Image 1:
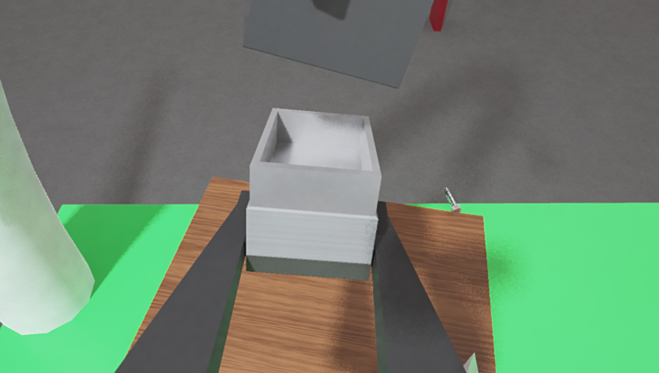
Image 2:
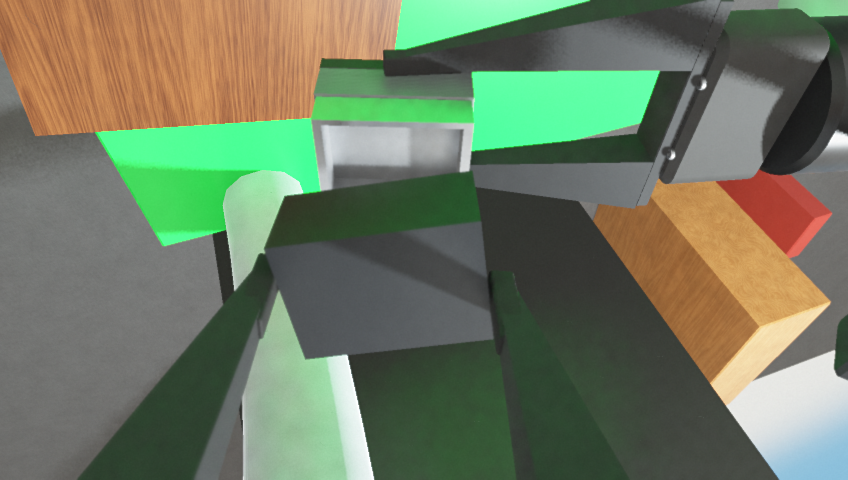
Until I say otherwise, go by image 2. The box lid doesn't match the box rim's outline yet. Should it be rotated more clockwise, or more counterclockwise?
It should be rotated more clockwise.
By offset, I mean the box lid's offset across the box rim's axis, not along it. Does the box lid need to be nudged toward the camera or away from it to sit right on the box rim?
Toward it
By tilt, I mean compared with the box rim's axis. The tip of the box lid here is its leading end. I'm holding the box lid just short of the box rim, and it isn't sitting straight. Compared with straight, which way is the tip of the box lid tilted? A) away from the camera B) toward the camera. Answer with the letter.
A
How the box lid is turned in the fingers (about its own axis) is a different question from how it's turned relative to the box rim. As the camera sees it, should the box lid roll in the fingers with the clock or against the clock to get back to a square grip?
with the clock
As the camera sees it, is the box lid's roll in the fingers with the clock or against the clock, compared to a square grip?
against the clock
